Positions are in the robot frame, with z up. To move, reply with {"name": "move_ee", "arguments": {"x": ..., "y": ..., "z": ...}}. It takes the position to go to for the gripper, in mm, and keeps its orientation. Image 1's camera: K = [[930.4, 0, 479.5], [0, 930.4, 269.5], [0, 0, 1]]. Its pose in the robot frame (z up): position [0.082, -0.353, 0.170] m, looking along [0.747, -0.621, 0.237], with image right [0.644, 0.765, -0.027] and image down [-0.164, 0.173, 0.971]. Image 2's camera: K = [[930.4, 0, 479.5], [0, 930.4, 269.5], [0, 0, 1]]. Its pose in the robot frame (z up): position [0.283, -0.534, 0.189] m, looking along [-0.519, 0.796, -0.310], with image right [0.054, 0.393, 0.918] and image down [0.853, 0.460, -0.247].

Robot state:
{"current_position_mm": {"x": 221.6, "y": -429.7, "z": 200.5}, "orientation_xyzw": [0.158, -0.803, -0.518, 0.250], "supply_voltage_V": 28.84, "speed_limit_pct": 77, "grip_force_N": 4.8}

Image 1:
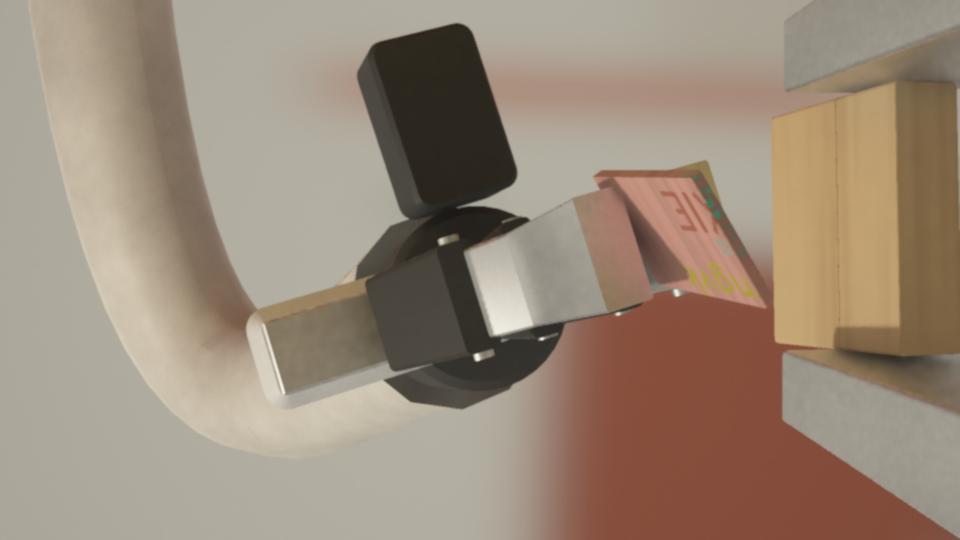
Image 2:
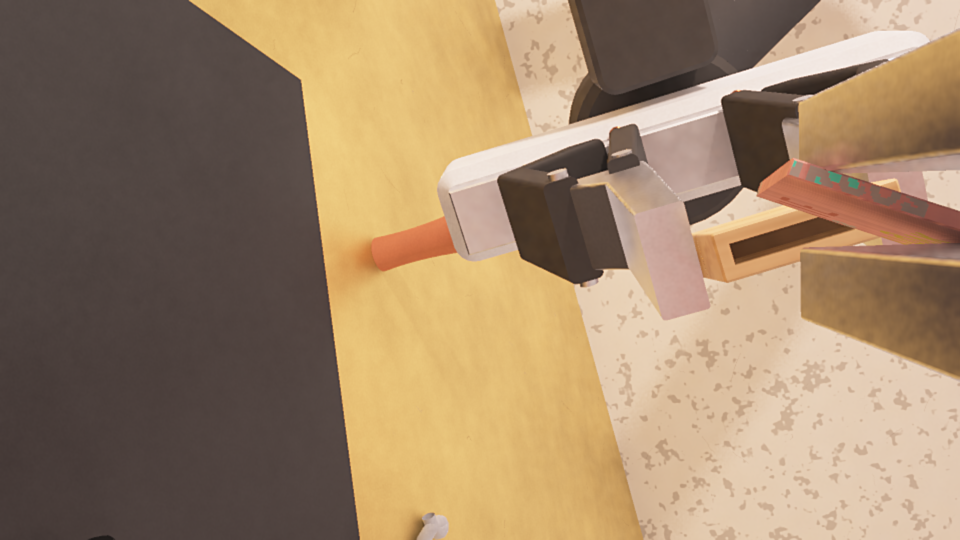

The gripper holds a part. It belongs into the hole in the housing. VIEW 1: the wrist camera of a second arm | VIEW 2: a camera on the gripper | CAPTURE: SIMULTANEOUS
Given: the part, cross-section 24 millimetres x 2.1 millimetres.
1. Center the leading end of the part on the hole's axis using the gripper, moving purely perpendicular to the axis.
{"name": "move_ee", "arguments": {"x": 223.2, "y": -428.8, "z": 199.7}}
